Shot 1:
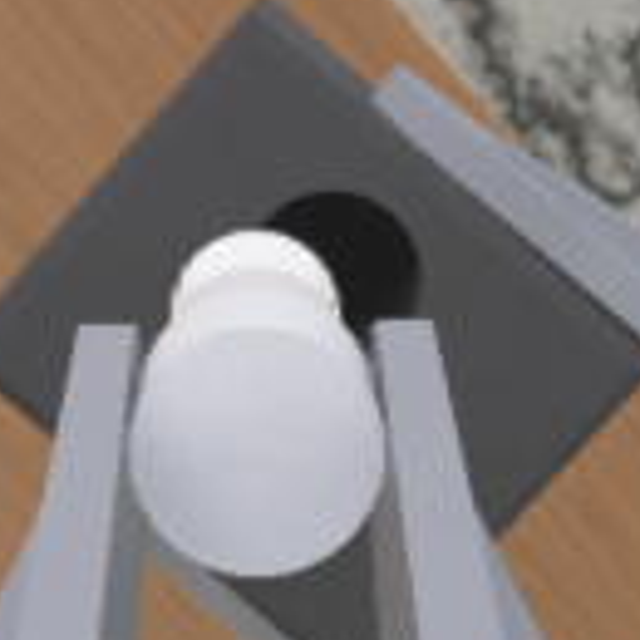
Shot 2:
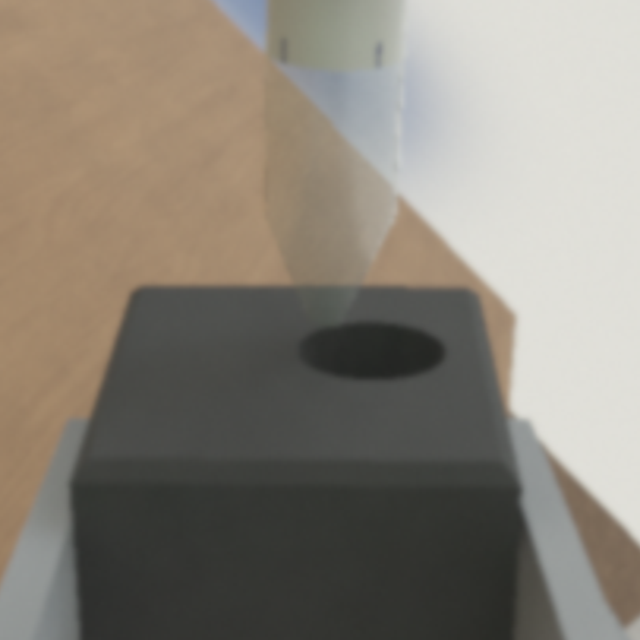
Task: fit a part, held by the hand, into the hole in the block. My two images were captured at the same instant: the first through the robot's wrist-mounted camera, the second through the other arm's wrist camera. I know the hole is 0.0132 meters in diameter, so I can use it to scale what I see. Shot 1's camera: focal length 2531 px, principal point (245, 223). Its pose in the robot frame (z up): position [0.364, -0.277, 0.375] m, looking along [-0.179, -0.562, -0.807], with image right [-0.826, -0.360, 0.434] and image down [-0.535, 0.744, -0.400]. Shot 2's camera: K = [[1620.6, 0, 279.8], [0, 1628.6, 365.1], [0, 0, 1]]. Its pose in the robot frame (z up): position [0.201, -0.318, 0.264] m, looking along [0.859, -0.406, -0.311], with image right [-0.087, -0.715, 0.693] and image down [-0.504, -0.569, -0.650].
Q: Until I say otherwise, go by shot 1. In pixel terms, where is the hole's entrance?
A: (332, 278)

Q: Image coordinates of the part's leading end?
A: (254, 287)

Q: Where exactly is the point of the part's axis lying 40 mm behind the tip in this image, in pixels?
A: (256, 412)

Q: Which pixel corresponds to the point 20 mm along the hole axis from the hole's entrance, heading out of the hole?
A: (332, 334)

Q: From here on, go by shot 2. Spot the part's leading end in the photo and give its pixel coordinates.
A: (325, 320)

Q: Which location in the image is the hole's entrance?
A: (371, 350)

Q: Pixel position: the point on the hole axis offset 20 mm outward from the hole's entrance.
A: (375, 126)

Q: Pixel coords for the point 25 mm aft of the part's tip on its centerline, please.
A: (335, 43)

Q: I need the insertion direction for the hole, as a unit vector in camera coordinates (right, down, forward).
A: [0.01, 0.92, 0.40]

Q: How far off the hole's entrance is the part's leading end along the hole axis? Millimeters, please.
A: 1.1 mm

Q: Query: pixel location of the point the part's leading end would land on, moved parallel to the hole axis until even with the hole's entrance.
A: (325, 332)

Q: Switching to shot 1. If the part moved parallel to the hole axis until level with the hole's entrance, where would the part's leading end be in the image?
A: (255, 284)

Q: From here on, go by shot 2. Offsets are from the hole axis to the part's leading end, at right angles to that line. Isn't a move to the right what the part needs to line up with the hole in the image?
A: Yes

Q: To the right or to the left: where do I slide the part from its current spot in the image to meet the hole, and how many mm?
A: To the right, 4.1 mm

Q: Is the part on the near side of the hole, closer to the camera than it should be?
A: No

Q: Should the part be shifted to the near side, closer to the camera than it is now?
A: Yes

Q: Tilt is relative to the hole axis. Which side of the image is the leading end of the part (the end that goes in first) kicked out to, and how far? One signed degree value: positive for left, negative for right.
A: 1.6°

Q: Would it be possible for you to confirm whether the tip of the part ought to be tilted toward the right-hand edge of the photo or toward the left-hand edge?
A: It ought to be tilted toward the right-hand edge.

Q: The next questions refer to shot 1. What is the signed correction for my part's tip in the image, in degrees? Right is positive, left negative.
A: 1.9°

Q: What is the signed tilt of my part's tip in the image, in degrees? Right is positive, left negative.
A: -1.9°
